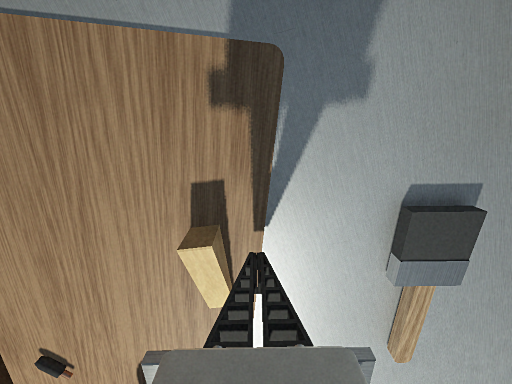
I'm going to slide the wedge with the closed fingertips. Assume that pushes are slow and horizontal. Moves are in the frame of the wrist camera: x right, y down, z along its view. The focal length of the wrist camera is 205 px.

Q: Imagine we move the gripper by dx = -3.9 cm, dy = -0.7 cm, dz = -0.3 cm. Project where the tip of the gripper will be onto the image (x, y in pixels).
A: [208, 248]

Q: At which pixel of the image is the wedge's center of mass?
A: [209, 265]

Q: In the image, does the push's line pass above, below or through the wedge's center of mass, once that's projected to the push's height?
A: Above it

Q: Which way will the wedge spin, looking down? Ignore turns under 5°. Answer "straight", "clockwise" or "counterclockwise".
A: counterclockwise
